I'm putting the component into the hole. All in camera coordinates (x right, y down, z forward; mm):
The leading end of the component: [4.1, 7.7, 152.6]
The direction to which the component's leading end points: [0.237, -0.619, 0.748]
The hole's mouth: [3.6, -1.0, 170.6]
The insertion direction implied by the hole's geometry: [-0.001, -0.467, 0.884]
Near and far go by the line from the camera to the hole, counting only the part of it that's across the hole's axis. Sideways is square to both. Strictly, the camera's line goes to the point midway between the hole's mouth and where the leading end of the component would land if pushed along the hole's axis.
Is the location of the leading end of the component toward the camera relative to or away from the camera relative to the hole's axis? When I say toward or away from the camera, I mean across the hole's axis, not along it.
toward
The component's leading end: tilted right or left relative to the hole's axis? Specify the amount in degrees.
right, 14 degrees
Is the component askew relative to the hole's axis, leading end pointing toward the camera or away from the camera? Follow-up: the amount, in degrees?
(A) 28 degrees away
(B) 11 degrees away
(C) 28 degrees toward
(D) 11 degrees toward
D
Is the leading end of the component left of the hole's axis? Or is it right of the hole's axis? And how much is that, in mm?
right, 0.5 mm
